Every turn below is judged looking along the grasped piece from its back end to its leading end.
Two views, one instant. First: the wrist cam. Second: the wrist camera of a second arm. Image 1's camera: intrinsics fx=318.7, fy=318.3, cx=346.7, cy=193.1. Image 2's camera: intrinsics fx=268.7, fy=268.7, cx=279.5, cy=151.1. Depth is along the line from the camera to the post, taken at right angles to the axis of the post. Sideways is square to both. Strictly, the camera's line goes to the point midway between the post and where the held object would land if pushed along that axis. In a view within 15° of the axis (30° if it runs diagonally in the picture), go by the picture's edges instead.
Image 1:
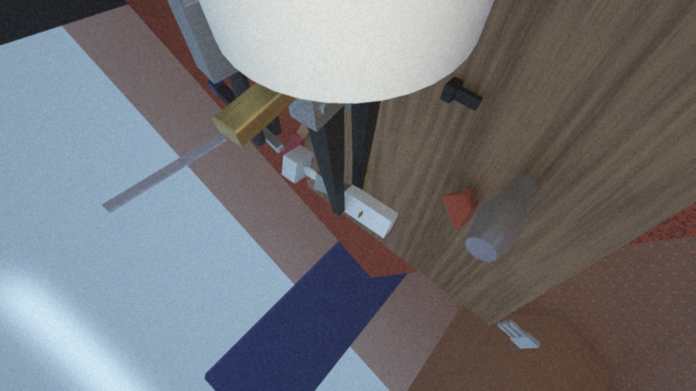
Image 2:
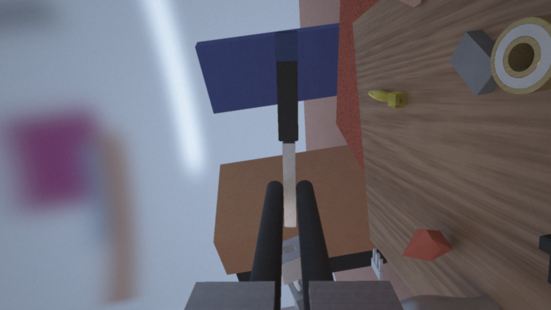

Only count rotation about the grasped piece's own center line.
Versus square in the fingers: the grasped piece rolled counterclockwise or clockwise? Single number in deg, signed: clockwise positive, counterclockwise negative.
+21
